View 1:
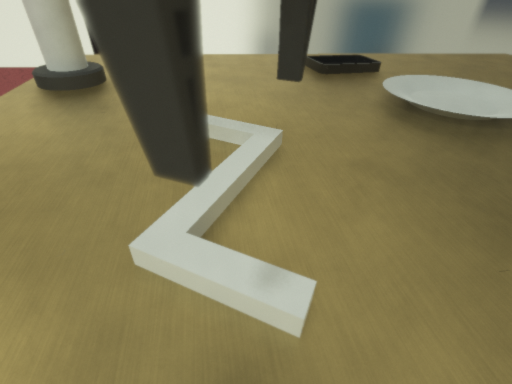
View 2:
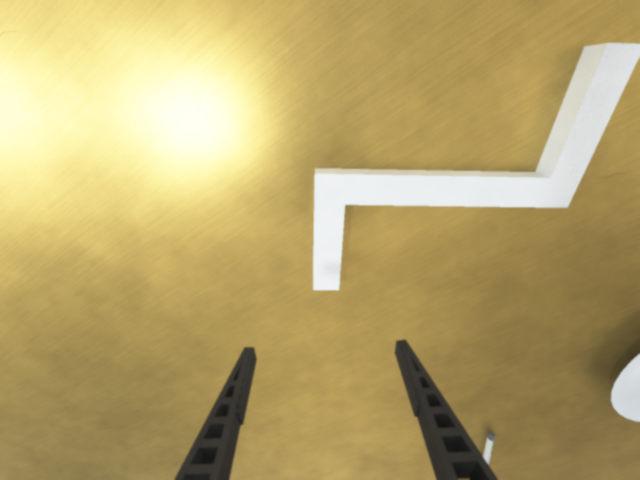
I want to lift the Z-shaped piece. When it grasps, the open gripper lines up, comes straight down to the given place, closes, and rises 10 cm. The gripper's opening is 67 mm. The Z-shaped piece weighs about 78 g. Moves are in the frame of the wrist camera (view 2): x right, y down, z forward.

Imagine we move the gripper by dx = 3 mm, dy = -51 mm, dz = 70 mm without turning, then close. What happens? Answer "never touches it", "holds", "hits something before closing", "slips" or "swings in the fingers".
holds

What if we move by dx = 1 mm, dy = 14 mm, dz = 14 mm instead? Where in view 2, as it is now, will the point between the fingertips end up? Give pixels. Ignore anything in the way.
(327, 365)

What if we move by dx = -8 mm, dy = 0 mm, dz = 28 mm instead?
(310, 331)
